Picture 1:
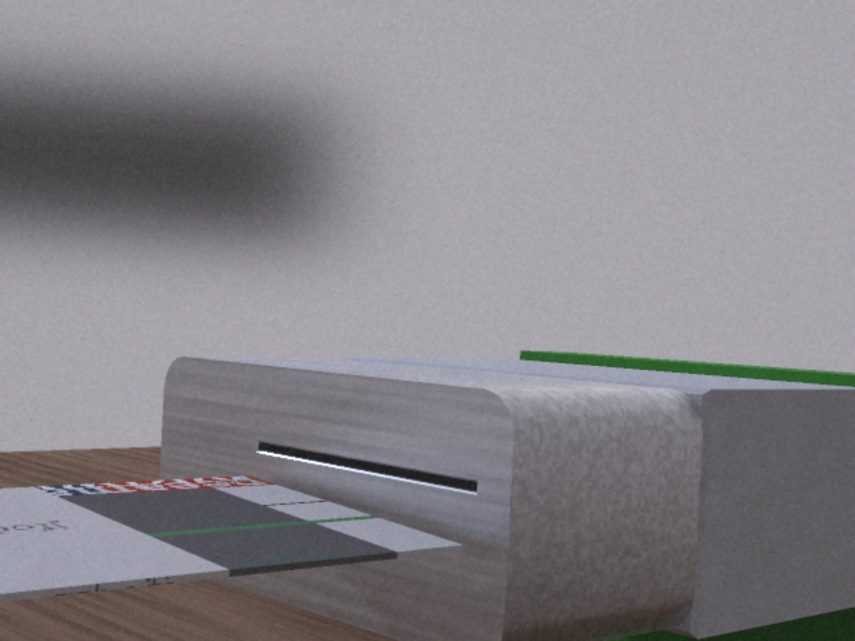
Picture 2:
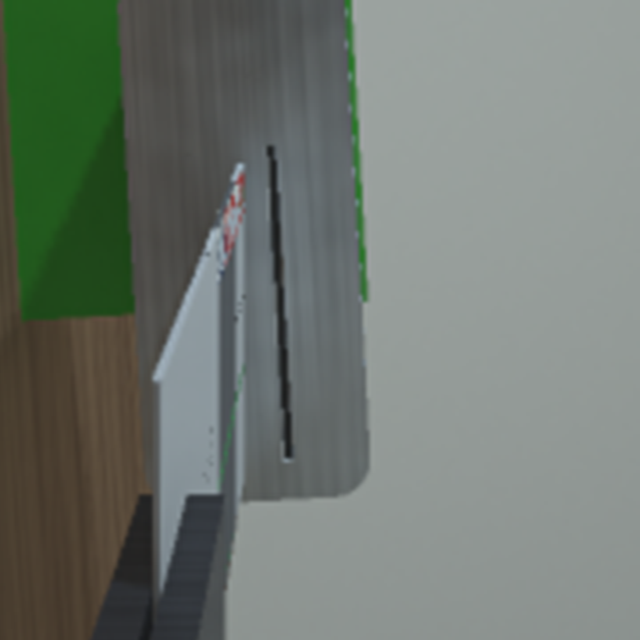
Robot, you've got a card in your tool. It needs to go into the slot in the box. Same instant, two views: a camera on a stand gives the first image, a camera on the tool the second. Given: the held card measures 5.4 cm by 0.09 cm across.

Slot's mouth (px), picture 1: (355, 464)
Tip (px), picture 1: (346, 509)
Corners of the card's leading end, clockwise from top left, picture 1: (254, 477), (457, 542), (457, 548), (254, 482)
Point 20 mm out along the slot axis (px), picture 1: (250, 469)
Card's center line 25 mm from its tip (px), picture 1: (209, 520)
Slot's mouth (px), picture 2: (280, 302)
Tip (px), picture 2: (240, 321)
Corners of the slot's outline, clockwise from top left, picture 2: (267, 151), (275, 150), (292, 454), (284, 455)
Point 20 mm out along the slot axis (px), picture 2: (273, 349)
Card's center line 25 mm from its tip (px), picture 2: (226, 385)
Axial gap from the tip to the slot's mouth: 0.003 m
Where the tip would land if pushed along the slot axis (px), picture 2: (242, 315)
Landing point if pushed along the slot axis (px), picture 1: (360, 508)
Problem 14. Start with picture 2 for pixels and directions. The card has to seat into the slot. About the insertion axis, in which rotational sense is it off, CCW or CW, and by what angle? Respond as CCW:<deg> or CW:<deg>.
CW:3
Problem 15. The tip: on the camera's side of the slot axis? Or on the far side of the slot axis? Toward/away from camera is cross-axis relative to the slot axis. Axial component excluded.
Far side
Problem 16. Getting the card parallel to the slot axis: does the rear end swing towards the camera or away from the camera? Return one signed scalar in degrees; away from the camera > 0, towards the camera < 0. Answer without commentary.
0
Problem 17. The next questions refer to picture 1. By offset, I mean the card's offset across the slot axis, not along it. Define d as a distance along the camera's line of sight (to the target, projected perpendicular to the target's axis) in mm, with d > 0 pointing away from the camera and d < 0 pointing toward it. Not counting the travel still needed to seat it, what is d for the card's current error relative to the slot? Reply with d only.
-1
